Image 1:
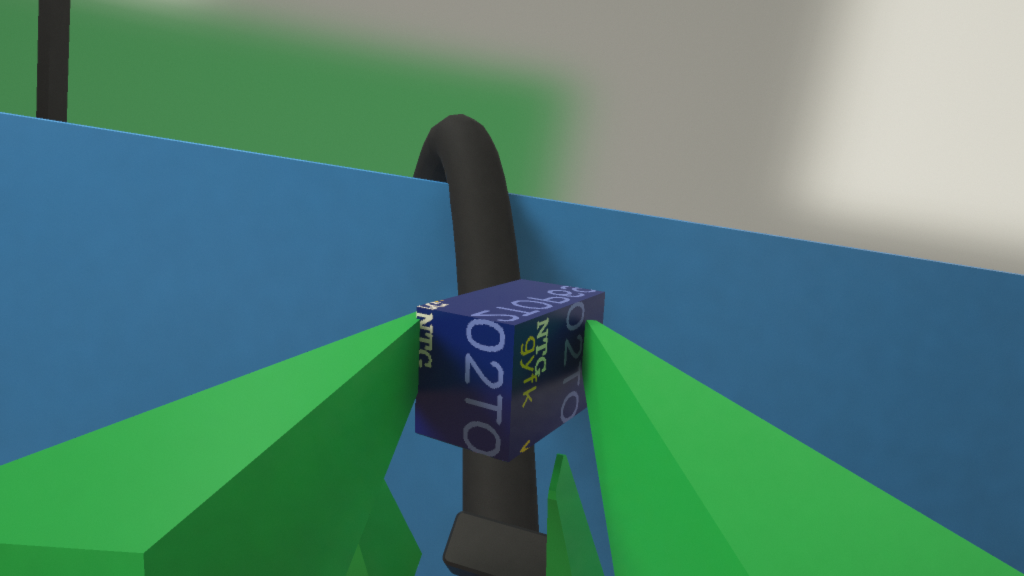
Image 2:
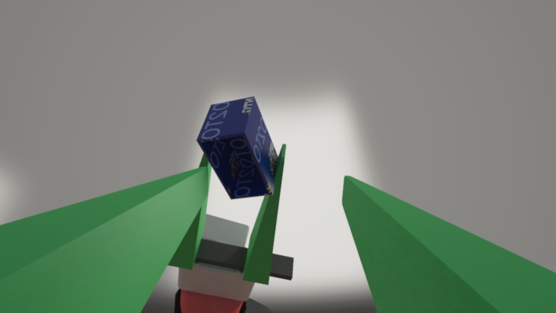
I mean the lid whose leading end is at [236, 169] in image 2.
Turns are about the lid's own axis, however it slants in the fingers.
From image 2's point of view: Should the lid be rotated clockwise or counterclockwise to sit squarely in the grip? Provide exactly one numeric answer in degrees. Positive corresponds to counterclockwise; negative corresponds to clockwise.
-29.7
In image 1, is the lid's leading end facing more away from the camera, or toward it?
Away
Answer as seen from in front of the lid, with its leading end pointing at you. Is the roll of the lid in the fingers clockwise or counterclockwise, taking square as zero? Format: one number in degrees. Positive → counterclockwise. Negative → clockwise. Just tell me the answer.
29.7
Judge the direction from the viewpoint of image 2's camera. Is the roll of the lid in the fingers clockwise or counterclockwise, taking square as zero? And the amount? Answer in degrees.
29.7° counterclockwise
